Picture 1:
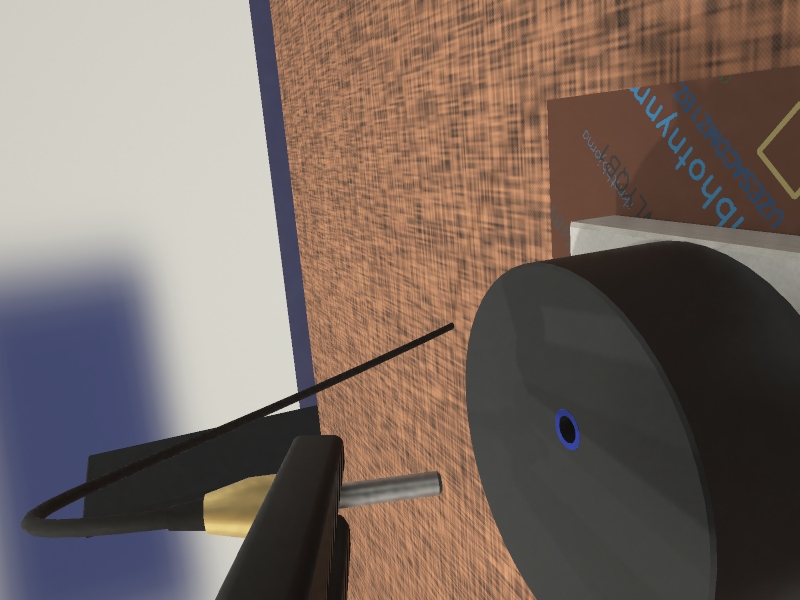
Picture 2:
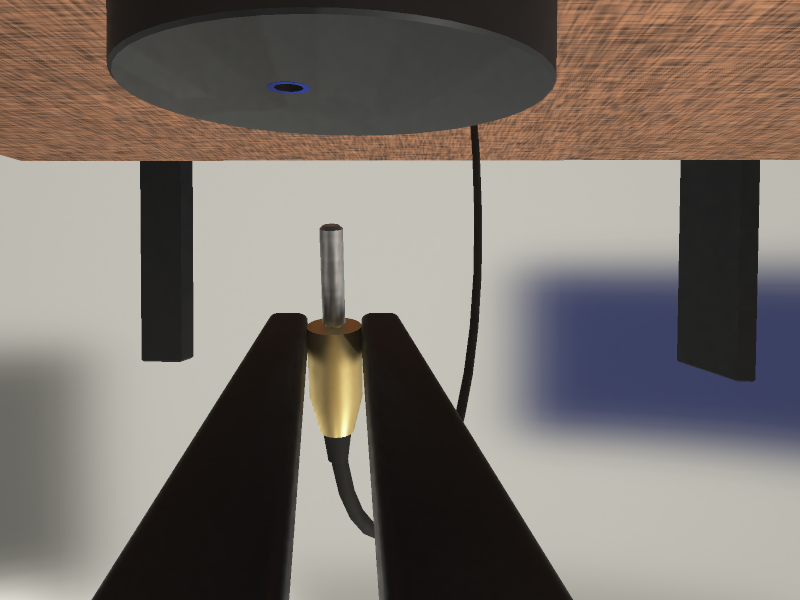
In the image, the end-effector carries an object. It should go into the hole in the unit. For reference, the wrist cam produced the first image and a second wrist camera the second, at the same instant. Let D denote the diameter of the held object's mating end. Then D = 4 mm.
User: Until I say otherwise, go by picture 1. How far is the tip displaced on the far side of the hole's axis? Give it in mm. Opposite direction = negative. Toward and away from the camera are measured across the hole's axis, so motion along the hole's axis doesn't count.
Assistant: +7
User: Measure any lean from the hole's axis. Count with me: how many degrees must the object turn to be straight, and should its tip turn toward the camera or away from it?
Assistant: 13 degrees, away from the camera.
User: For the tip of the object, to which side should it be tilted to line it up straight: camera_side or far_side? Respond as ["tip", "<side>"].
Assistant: ["tip", "far_side"]
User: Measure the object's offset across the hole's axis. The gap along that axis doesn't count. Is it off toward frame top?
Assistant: No
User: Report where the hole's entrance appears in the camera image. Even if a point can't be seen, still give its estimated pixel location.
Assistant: (567, 429)
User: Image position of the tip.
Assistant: (440, 482)
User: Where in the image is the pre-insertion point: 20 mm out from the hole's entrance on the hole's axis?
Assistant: (461, 458)
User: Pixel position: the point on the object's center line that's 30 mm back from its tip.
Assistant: (259, 506)
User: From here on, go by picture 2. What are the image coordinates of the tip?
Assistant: (330, 225)
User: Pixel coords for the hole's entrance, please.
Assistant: (288, 87)
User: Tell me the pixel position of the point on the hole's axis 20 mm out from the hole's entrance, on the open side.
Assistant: (288, 212)
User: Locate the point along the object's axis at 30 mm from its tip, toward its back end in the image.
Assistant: (336, 388)
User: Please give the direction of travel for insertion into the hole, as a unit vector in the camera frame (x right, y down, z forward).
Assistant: [0.00, -1.00, -0.03]
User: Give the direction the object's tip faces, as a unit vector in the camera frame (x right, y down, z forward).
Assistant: [0.00, -0.96, -0.29]
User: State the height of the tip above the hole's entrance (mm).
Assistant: 22 mm
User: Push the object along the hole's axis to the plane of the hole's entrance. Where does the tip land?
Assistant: (331, 95)
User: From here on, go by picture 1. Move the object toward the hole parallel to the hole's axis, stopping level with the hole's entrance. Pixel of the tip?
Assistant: (551, 451)
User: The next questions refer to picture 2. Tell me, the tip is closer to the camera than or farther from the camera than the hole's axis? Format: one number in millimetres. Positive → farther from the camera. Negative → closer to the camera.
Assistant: +4
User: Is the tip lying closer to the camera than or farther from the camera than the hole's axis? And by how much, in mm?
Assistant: Farther, 4 mm
